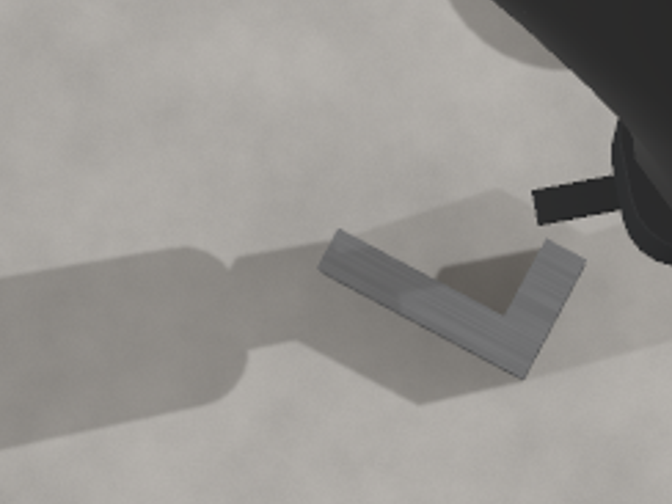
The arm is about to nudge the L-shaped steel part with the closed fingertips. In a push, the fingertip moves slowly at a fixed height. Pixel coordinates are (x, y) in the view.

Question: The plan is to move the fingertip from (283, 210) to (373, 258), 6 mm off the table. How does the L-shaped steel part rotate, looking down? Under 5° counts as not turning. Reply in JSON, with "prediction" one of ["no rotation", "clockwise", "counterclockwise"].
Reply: {"prediction": "no rotation"}
